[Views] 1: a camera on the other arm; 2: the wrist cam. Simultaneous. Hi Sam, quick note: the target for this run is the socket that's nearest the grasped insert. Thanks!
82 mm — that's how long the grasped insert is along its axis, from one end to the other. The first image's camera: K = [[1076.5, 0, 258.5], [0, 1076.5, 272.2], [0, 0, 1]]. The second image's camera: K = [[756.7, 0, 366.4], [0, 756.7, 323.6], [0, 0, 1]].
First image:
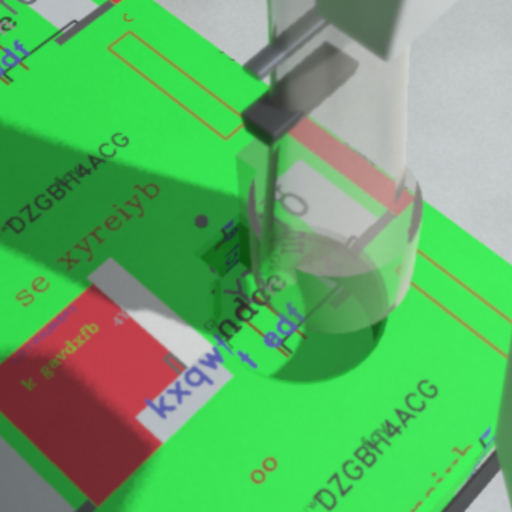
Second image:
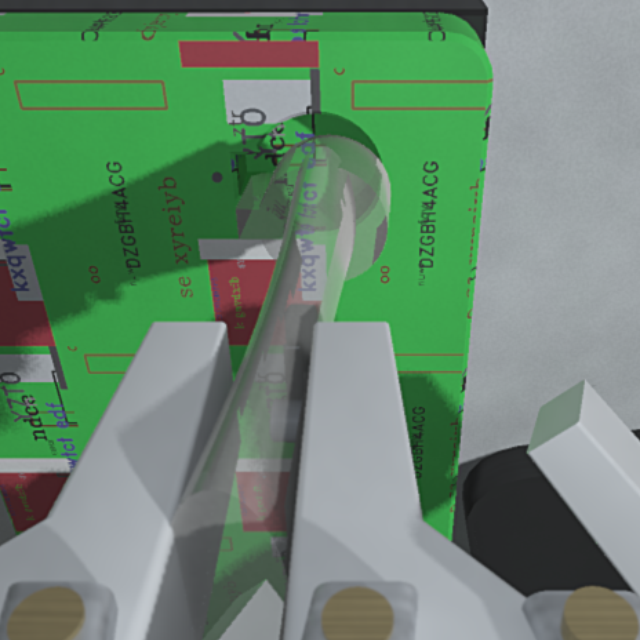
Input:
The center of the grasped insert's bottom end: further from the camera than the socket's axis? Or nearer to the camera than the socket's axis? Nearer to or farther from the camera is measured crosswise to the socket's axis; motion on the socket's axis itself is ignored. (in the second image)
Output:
Nearer
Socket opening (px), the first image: (298, 301)
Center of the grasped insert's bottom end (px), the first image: (331, 271)
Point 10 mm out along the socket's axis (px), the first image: (302, 264)
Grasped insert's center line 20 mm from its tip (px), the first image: (336, 177)
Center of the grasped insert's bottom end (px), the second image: (332, 187)
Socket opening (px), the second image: (317, 176)
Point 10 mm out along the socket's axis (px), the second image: (313, 199)
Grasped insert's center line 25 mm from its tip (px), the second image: (314, 256)
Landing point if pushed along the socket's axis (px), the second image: (334, 166)
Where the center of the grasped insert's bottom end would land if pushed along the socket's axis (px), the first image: (326, 306)
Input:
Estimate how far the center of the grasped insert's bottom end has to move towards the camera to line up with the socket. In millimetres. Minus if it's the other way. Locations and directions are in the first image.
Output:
-0.2
